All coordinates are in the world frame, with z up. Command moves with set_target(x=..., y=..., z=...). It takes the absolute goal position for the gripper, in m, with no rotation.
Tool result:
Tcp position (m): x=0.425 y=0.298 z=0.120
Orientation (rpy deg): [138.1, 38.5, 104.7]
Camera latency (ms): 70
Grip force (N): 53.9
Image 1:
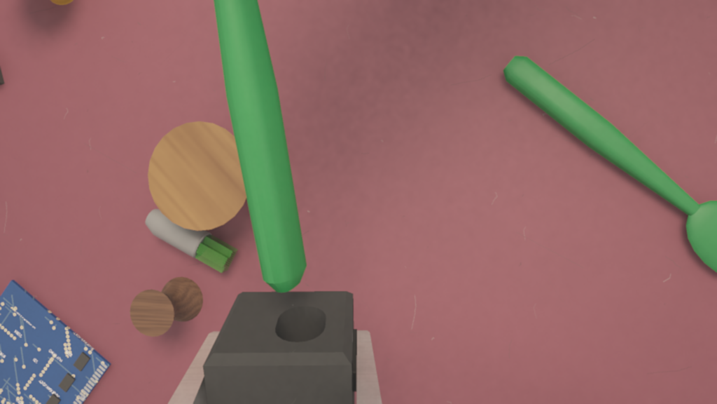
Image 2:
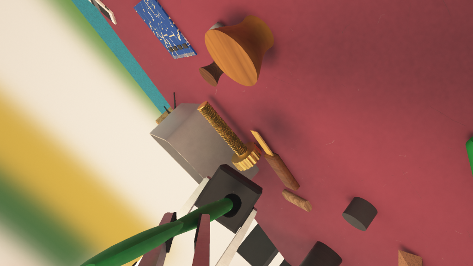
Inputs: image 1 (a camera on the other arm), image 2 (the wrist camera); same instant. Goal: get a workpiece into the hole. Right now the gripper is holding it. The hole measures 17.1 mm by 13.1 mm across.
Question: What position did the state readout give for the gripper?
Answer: x=0.425 y=0.298 z=0.120

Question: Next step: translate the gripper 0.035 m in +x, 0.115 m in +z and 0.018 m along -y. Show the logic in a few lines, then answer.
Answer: Now at x=0.425 y=0.298 z=0.120
Move by x=0.035 y=-0.018 z=0.115
x: 0.425 + 0.035 = 0.460
y: 0.298 - 0.018 = 0.280
z: 0.120 + 0.115 = 0.235
Answer: set_target(x=0.460, y=0.280, z=0.235)
